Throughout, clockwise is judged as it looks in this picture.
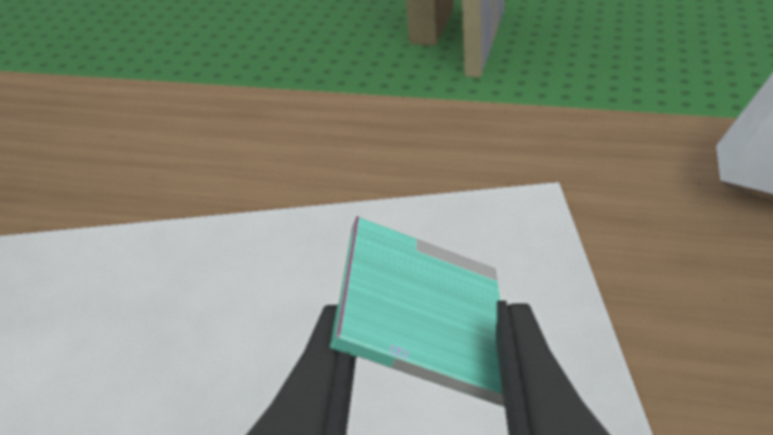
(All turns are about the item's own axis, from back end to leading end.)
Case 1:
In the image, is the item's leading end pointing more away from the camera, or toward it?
Away
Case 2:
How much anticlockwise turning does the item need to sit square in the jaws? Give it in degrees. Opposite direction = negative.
23.5
